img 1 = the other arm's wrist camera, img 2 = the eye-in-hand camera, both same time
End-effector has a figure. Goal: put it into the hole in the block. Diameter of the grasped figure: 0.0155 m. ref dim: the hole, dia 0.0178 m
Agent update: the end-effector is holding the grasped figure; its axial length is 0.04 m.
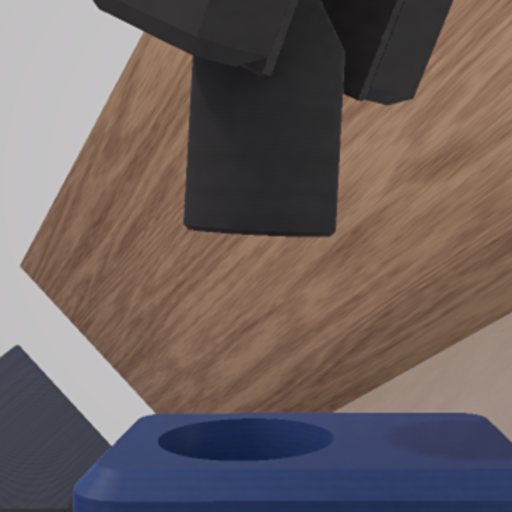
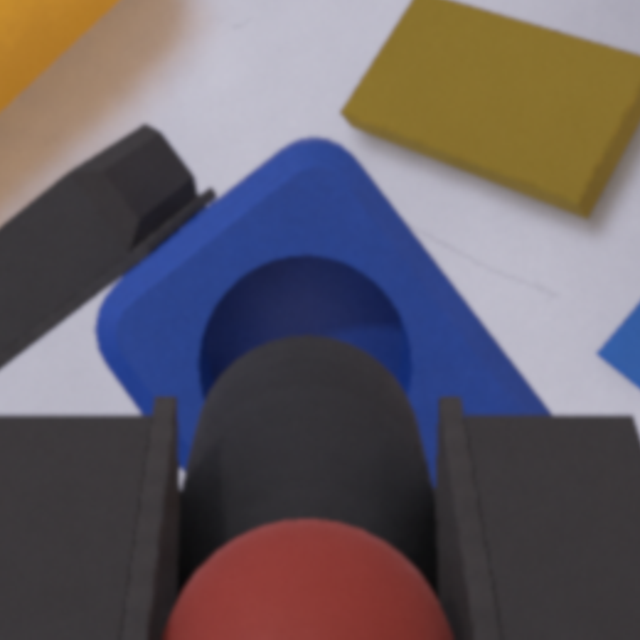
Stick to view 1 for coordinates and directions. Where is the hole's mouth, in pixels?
x=246, y=437
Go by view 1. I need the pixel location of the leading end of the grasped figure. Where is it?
x=259, y=232
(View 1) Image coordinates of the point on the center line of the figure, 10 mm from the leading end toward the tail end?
x=265, y=134
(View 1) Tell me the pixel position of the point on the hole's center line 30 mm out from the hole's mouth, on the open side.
x=247, y=143
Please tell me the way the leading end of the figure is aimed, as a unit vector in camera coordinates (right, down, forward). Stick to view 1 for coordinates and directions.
[-0.05, 1.00, -0.02]
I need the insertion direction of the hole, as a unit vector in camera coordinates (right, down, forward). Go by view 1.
[0.00, 1.00, -0.07]
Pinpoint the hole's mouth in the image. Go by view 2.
x=305, y=364
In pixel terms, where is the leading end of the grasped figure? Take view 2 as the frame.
x=307, y=449
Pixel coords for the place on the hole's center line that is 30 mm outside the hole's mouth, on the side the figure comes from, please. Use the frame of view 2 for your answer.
x=307, y=457
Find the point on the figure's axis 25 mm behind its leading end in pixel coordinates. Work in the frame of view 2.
x=307, y=611
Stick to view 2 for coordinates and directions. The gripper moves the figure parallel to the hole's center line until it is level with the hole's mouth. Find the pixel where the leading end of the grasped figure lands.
x=305, y=386
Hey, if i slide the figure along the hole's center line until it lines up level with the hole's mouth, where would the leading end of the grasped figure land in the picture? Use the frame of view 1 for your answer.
x=259, y=439
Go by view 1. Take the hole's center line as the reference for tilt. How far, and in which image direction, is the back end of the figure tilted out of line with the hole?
3° to the right
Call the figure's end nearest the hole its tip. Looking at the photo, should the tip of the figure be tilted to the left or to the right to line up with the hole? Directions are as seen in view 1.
To the right.
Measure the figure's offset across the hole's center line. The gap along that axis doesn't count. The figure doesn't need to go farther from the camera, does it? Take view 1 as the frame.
Yes, it does.
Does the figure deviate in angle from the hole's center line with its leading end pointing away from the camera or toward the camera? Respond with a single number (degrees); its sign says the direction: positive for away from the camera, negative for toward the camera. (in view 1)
3
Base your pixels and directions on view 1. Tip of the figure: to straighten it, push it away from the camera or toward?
Toward
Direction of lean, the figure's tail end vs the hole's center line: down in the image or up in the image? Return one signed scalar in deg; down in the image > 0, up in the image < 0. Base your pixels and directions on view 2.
4
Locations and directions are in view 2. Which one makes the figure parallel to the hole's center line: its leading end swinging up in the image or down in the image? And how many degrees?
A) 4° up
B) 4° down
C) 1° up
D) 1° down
B
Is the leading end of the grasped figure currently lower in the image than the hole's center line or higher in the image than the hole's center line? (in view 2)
Lower
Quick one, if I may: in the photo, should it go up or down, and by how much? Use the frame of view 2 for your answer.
Up, 1.7 mm
